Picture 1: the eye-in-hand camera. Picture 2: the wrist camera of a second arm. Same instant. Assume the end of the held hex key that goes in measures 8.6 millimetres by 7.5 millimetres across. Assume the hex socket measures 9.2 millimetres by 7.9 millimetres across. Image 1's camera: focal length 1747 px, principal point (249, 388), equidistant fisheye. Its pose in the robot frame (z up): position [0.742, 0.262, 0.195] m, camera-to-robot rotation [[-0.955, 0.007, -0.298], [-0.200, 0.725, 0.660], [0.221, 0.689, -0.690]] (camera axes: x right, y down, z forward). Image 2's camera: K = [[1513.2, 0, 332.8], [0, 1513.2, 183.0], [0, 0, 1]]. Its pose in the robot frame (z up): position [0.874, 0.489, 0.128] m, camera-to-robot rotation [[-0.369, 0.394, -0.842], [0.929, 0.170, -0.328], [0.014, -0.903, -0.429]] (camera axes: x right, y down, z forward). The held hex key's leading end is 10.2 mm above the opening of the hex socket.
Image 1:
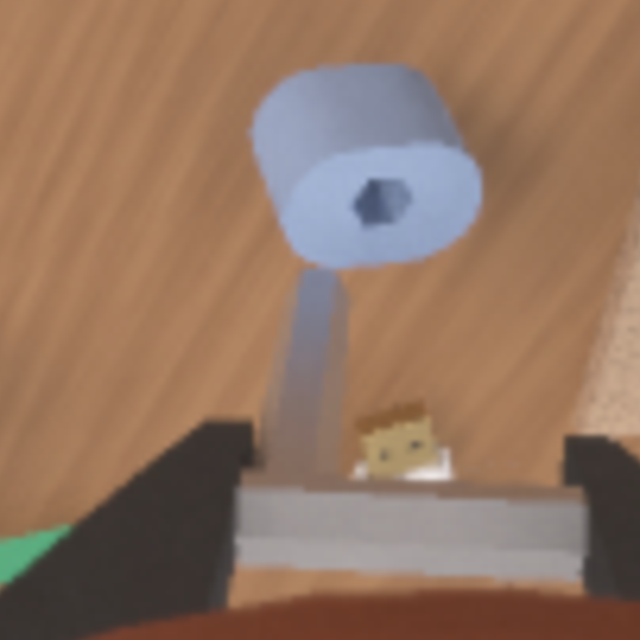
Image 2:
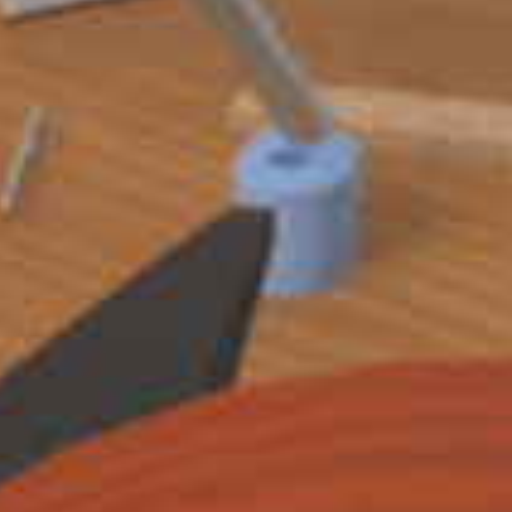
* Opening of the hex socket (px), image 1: (382, 202)
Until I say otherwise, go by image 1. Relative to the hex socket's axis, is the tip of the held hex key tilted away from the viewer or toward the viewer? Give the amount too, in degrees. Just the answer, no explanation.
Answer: Away, 31°
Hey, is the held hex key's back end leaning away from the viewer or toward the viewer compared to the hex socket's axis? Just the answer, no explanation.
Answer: Toward
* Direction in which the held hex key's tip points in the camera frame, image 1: [0.08, -0.31, 0.95]
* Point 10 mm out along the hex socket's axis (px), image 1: (403, 249)
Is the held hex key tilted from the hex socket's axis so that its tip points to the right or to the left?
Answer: Right
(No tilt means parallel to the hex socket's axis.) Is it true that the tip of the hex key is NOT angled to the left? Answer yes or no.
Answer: yes
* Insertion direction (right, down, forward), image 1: [-0.22, -0.69, 0.69]
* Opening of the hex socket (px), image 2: (291, 159)
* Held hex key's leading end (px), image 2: (312, 133)
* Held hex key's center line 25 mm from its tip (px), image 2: (234, 18)
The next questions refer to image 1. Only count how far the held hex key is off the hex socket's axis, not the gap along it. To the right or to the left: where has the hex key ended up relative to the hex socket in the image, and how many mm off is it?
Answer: To the left, 12.7 mm
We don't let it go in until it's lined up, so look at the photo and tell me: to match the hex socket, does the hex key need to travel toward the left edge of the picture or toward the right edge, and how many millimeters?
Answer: Toward the right edge, 12.7 mm
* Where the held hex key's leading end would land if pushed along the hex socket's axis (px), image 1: (300, 247)
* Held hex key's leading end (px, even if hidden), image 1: (318, 296)
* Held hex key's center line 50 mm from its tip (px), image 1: (300, 422)
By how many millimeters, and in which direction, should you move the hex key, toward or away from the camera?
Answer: 1.8 mm toward the camera
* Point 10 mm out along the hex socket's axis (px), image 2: (291, 105)
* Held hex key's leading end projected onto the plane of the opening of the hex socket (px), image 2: (312, 189)
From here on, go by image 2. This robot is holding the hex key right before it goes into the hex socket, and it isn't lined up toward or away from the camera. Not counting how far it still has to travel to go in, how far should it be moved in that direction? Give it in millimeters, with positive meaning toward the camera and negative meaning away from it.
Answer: -12.3 mm
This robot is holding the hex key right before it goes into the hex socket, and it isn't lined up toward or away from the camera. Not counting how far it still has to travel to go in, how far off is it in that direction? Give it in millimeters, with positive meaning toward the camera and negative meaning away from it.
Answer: +12.3 mm
